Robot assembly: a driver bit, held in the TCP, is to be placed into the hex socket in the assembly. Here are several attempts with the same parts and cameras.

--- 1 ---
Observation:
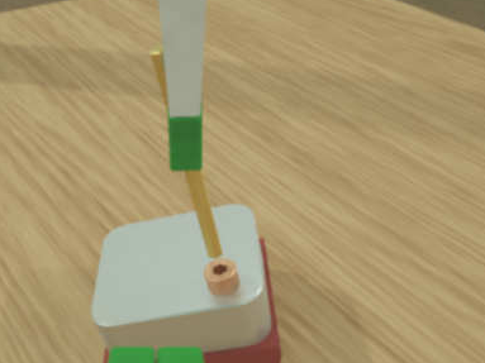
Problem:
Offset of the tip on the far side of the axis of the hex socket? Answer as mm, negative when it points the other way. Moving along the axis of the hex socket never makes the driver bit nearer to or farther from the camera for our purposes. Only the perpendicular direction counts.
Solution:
0
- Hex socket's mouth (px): (219, 268)
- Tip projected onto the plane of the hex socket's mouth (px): (219, 268)
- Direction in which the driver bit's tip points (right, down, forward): [0.27, 0.72, 0.64]

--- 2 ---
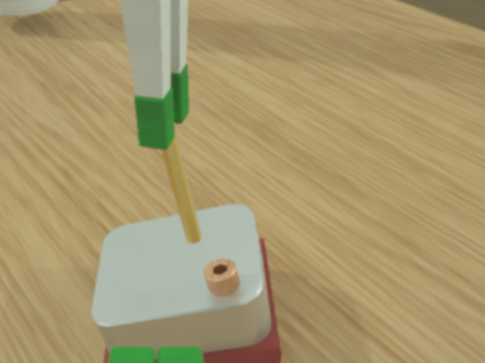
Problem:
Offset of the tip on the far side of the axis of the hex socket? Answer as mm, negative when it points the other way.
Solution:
7
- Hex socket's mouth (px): (219, 268)
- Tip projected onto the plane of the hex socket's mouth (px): (201, 261)
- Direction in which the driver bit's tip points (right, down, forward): [0.26, 0.80, 0.55]

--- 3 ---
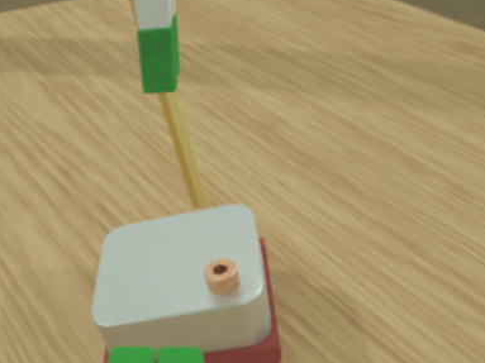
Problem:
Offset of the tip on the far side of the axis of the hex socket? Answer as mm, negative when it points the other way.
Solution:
3
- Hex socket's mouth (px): (219, 268)
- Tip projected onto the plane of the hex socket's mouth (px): (217, 264)
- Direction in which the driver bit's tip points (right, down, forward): [0.30, 0.80, 0.52]

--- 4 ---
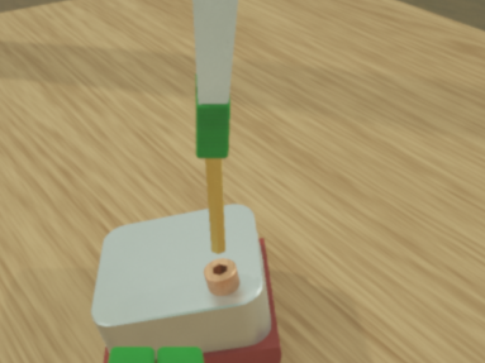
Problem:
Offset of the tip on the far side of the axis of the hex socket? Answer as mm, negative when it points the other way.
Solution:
2
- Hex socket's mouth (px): (219, 268)
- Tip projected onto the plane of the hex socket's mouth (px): (222, 265)
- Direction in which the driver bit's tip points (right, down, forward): [0.11, 0.77, 0.62]

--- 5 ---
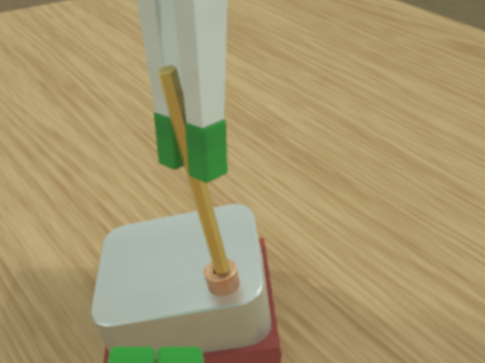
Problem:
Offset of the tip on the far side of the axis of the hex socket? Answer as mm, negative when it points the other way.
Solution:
-2
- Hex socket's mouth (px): (219, 268)
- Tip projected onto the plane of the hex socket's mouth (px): (222, 271)
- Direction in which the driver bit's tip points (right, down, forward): [0.27, 0.74, 0.61]

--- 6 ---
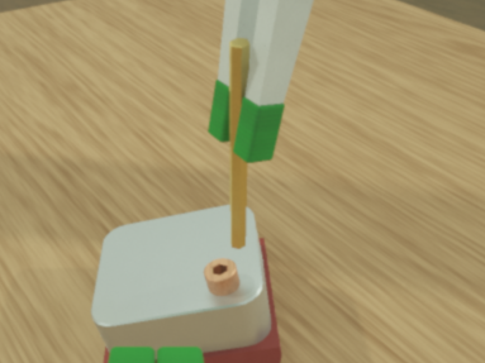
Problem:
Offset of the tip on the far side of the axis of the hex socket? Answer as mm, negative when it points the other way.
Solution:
5
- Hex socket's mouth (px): (219, 268)
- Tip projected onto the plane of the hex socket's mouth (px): (240, 255)
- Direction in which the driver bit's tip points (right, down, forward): [0.10, 0.69, 0.72]

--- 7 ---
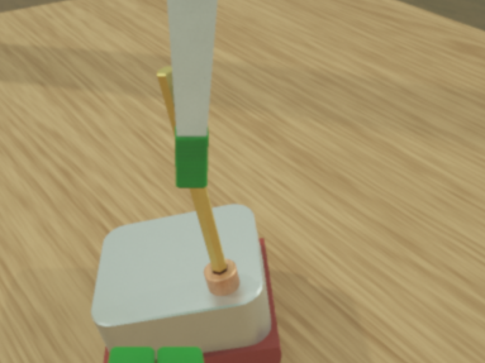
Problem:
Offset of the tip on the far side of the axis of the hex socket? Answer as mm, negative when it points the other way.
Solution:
0
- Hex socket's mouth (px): (219, 268)
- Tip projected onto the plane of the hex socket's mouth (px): (220, 268)
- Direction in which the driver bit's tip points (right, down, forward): [0.27, 0.73, 0.63]

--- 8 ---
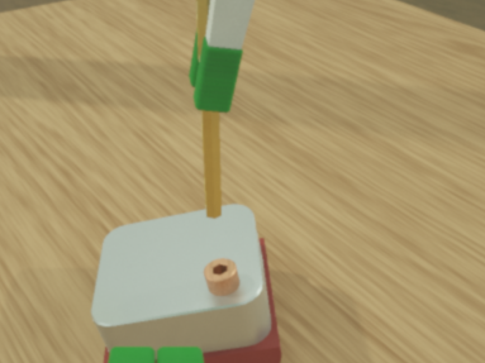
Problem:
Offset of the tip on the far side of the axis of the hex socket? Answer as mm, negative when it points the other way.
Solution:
-1
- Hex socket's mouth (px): (219, 268)
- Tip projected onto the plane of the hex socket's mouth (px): (227, 267)
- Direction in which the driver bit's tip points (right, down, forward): [0.09, 0.74, 0.66]
